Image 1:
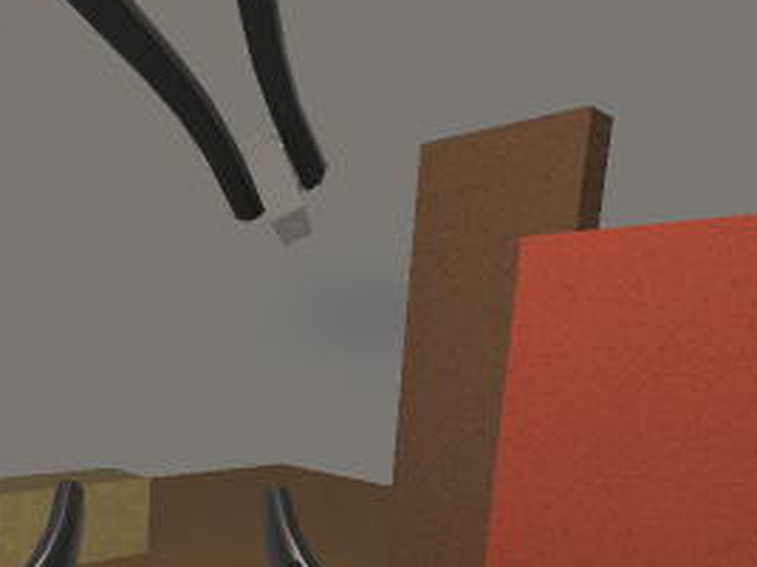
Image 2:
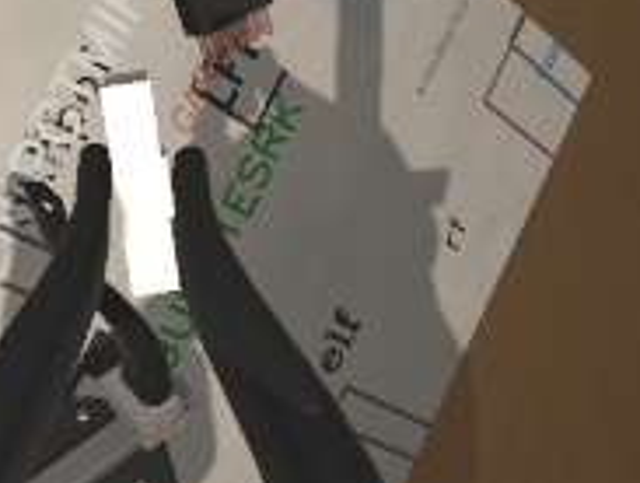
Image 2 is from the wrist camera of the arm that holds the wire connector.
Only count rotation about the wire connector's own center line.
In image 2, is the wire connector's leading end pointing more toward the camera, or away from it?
Away

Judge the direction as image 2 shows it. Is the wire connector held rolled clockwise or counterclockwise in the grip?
Counterclockwise
